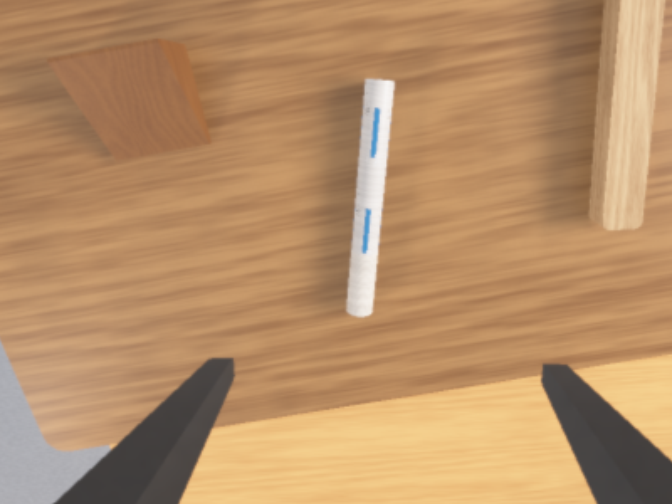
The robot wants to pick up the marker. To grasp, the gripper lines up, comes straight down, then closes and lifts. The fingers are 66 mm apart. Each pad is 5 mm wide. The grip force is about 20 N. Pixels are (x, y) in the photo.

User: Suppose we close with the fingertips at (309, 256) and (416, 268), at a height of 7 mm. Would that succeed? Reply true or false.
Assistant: true
